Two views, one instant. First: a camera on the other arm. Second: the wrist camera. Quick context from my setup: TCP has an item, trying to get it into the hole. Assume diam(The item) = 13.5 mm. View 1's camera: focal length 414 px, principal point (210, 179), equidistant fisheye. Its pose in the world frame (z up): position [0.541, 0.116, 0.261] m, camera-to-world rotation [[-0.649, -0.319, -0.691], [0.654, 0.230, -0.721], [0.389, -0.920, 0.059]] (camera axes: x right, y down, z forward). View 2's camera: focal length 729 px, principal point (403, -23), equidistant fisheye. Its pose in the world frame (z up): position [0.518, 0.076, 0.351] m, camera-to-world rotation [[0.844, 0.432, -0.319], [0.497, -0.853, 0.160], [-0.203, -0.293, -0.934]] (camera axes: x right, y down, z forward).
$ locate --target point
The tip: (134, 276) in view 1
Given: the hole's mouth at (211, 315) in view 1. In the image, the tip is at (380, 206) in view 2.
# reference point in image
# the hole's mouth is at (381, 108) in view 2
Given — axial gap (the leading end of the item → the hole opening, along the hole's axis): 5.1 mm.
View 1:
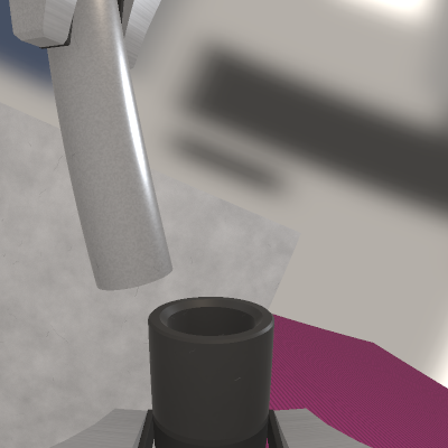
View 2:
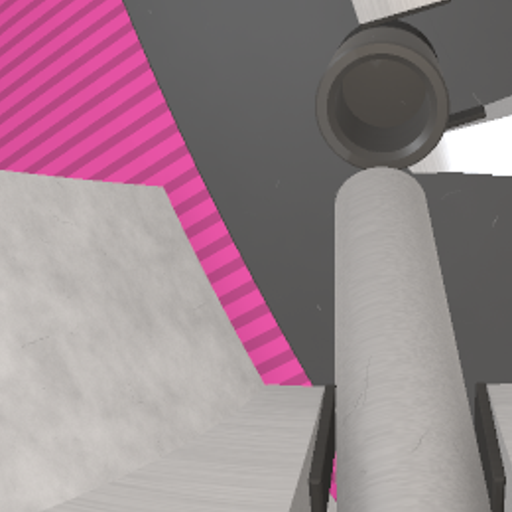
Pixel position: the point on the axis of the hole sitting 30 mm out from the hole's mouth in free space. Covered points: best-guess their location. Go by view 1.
(212, 127)
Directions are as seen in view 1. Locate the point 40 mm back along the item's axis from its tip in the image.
(86, 49)
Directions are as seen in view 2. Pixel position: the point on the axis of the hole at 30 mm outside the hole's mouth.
(375, 169)
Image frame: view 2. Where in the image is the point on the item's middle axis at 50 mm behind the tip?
(410, 483)
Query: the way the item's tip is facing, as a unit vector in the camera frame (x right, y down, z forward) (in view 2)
[-0.08, -0.25, 0.97]
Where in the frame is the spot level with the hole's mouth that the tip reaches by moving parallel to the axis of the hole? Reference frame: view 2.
(381, 194)
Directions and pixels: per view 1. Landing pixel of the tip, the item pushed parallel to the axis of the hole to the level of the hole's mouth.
(135, 305)
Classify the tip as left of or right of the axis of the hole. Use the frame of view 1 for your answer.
left
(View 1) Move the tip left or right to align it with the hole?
right
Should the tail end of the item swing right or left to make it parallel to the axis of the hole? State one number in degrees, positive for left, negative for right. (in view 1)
-12
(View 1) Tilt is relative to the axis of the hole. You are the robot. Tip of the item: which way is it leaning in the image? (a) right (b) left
a
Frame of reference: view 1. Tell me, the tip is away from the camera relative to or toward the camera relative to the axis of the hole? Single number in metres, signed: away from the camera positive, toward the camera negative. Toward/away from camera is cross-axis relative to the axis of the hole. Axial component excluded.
0.006
